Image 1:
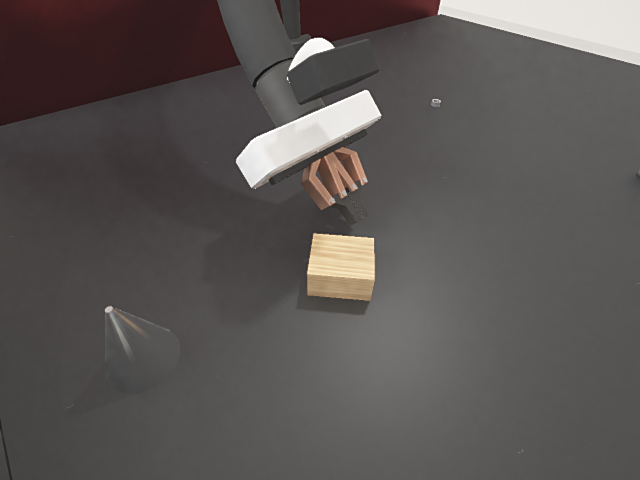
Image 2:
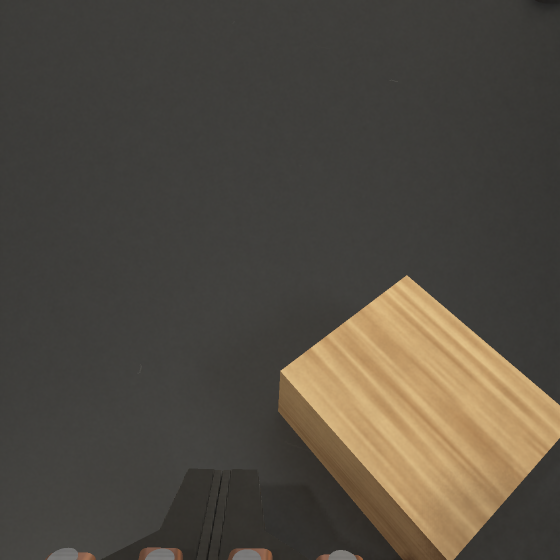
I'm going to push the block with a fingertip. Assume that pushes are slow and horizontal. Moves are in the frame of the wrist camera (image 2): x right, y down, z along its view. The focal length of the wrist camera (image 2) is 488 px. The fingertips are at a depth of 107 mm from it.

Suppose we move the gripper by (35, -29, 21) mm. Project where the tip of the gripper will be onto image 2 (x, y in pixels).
(366, 349)

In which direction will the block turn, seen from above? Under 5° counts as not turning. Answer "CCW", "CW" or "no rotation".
CW

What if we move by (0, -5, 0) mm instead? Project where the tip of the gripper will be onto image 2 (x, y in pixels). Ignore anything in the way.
(223, 471)

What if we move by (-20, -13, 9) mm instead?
(142, 421)

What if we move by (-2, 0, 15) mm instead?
(223, 467)

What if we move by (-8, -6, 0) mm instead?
(186, 466)
